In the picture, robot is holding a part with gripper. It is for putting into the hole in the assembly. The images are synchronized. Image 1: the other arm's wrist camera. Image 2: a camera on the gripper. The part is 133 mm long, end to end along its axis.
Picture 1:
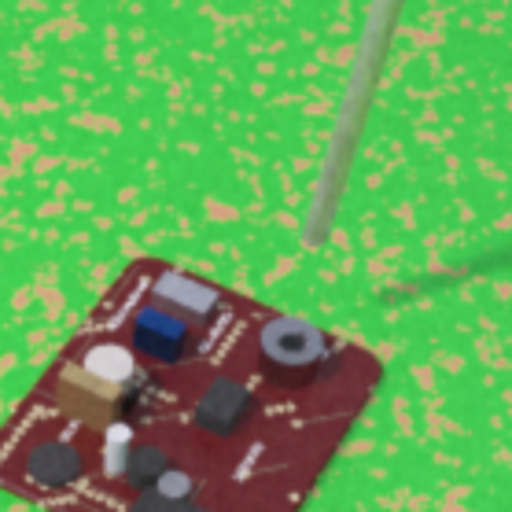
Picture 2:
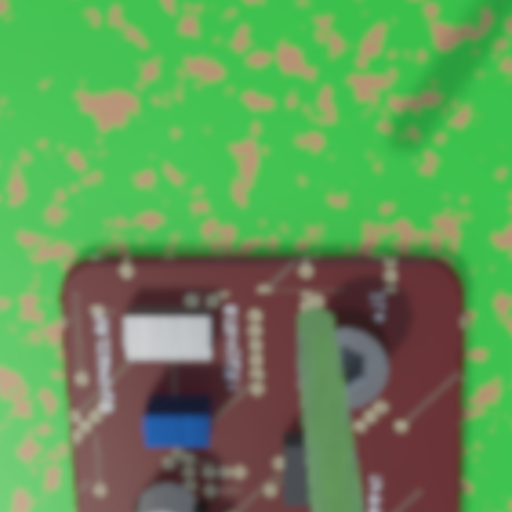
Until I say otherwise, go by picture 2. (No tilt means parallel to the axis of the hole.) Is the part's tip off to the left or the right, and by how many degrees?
The left, 3°
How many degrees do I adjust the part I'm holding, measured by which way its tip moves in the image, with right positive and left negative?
3°
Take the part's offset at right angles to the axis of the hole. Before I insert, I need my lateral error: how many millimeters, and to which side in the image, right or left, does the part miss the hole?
3.3 mm, left
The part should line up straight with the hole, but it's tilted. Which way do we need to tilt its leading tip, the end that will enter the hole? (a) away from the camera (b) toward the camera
b
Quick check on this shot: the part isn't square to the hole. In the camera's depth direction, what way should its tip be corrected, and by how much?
Toward the camera, 6°
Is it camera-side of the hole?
Yes.
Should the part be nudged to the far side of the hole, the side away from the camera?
Yes
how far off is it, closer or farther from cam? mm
closer, 9.4 mm
